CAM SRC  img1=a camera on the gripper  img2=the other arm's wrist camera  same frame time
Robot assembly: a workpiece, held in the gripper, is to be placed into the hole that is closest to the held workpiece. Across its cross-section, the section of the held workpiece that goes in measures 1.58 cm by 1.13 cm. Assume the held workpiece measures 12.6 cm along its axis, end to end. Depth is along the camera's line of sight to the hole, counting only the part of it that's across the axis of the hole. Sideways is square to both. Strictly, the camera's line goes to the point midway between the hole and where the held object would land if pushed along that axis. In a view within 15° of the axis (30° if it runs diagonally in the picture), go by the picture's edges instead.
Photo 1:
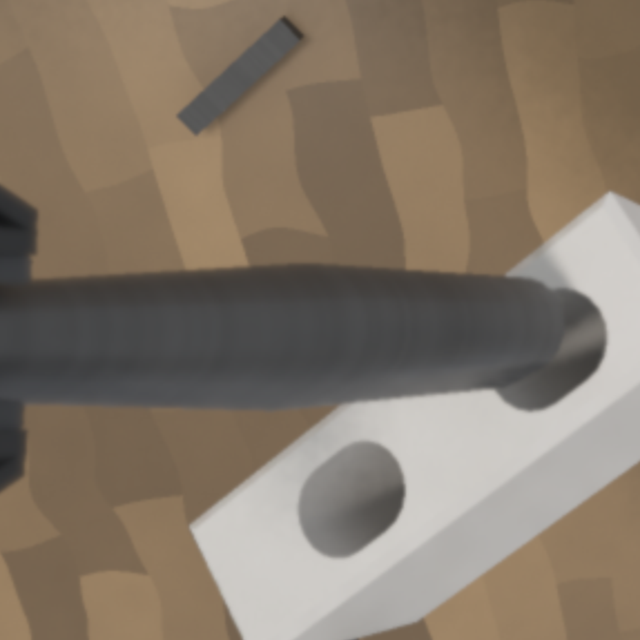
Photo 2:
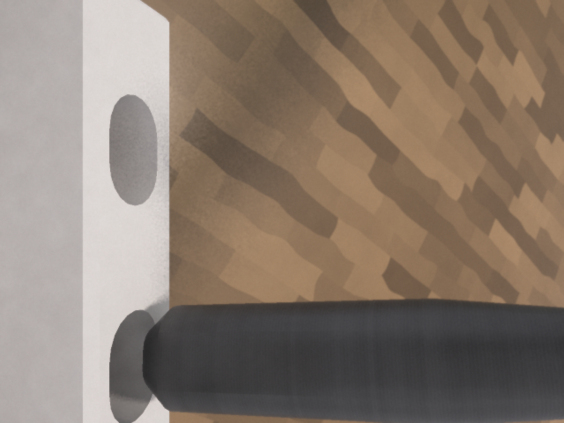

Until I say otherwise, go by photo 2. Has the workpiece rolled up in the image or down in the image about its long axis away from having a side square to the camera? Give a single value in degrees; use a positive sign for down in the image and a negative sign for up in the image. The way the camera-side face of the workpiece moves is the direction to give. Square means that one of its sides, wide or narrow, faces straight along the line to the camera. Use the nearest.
+6
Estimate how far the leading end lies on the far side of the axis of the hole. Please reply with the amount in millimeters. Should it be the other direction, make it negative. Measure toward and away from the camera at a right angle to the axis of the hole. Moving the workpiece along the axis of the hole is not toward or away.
+2.4
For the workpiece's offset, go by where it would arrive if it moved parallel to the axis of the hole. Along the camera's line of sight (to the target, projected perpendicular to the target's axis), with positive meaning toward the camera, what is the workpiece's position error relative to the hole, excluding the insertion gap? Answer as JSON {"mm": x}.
{"mm": -2.4}
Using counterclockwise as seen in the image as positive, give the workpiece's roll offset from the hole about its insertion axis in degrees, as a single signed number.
-11
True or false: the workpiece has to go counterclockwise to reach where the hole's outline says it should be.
True.
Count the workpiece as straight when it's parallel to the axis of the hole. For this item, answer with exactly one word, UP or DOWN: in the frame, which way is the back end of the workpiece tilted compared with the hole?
UP
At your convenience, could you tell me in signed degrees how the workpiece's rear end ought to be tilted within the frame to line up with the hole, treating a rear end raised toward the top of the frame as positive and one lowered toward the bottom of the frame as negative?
-4°
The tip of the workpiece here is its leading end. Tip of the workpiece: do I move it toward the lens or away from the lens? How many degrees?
Toward the lens, 3°
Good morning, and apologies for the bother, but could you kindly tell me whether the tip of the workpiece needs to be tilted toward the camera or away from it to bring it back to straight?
Toward
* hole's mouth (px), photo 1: (546, 349)
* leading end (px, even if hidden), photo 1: (523, 333)
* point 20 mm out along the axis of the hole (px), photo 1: (465, 338)
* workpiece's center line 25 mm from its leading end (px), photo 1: (402, 335)
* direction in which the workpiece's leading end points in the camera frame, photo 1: [0.43, 0.03, 0.90]
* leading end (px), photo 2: (155, 356)
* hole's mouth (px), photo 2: (135, 365)
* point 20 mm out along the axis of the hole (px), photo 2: (258, 379)
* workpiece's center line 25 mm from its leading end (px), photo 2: (307, 358)
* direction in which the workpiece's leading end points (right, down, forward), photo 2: [-0.94, 0.09, 0.32]
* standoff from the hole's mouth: 1.8 mm
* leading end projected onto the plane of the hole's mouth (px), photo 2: (145, 355)
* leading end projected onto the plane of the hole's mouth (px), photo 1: (530, 334)
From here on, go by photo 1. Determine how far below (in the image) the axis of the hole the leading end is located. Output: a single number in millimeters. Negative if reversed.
-1.6
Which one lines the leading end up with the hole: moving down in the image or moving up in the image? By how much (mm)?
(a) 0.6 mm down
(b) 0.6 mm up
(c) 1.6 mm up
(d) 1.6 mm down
d
